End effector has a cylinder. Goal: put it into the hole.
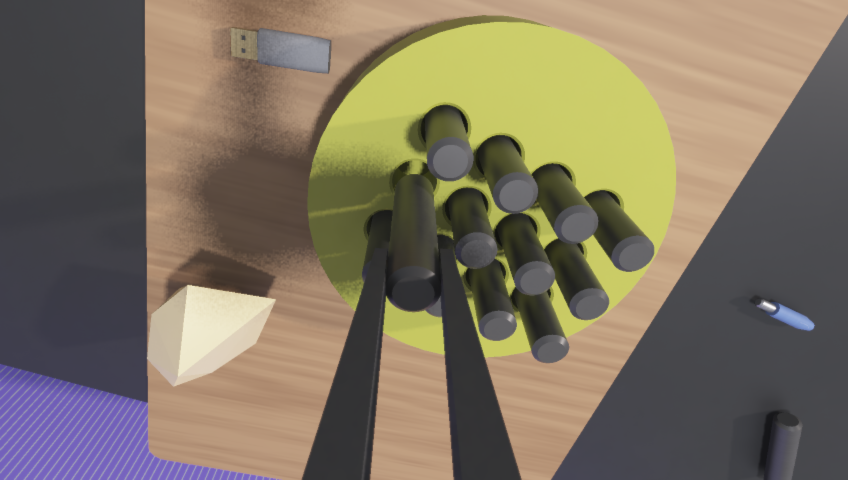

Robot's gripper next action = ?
It's lined up and straight, so push it straight in.
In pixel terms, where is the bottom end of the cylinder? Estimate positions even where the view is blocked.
(414, 190)
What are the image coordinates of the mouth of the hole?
(414, 182)
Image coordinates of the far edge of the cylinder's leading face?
(413, 203)
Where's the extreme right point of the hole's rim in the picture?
(437, 183)
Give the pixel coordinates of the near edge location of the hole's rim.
(414, 161)
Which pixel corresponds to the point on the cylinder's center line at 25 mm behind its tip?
(413, 217)
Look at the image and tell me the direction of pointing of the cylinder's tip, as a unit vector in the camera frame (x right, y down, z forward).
[0.00, -0.49, 0.87]
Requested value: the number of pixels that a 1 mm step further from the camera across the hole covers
2.2
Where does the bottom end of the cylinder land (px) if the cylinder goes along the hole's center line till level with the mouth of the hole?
(414, 180)
